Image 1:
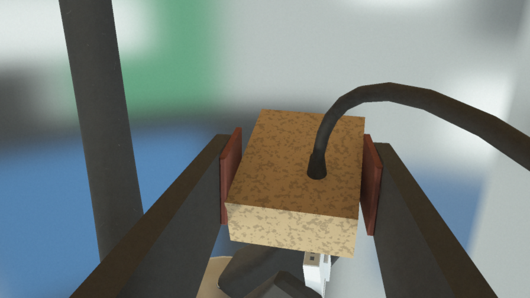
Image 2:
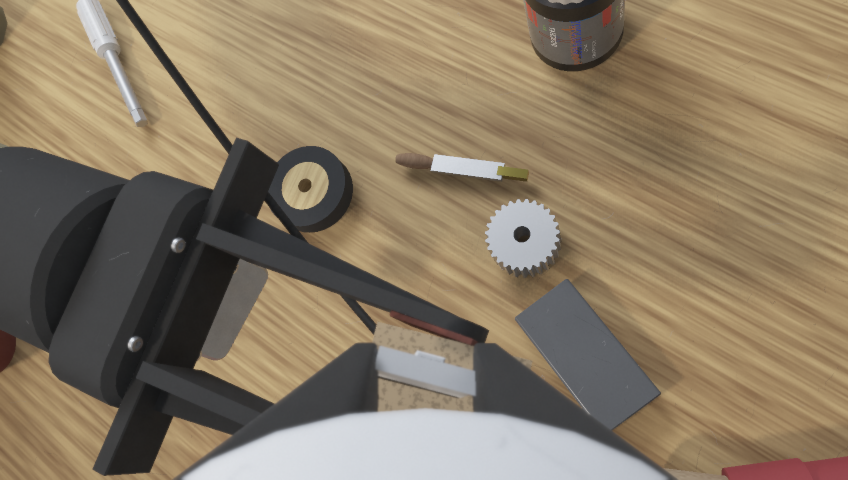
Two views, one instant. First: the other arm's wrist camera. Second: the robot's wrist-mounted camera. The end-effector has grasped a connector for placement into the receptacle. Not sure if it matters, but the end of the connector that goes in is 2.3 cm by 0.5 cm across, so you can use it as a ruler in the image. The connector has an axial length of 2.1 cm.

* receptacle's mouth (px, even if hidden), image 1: x=315, y=211
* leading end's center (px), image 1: x=315, y=235
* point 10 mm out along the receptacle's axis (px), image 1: x=314, y=232
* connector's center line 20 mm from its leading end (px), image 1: x=318, y=270
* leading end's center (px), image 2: x=420, y=377
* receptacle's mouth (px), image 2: x=420, y=378
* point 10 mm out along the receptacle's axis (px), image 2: x=420, y=378
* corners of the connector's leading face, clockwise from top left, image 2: x=380, y=356, x=464, y=379, x=460, y=397, x=375, y=375
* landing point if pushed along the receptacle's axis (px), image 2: x=419, y=377
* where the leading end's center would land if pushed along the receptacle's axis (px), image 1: x=316, y=211

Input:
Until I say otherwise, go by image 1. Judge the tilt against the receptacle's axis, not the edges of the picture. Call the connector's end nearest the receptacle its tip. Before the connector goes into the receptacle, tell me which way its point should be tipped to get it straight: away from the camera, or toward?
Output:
Away

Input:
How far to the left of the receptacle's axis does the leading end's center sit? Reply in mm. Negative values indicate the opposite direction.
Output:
-0.2

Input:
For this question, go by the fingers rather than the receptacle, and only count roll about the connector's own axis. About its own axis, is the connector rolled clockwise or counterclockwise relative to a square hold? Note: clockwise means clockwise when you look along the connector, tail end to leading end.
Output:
clockwise

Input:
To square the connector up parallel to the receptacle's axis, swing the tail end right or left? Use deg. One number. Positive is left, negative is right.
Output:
5

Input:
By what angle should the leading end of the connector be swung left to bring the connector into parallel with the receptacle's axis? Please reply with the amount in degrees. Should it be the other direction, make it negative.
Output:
-5
